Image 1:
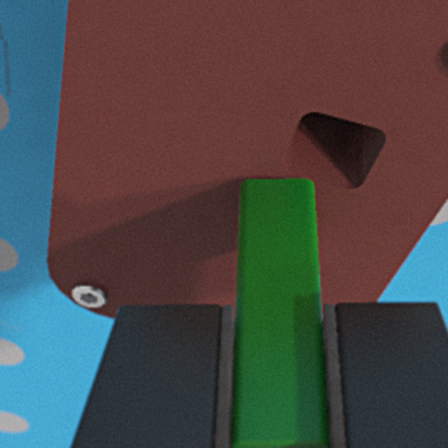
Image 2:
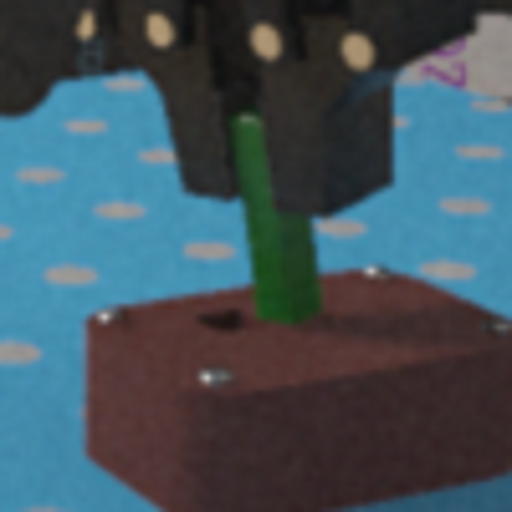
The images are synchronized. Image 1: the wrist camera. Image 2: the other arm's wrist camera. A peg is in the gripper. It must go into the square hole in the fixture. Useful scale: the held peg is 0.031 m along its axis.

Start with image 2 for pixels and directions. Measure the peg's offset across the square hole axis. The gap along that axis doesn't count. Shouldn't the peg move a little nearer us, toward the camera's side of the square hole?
Yes
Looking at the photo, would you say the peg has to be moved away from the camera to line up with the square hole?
No
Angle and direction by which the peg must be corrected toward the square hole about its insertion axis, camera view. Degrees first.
17° clockwise
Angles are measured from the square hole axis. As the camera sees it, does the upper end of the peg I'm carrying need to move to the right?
Yes
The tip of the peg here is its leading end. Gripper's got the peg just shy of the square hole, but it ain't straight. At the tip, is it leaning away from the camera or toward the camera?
Away
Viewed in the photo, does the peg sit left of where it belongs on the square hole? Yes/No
No
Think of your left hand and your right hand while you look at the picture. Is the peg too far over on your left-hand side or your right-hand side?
It's too far over on the right-hand side.
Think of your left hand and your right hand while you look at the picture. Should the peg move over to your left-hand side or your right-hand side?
It should move over to the left-hand side.
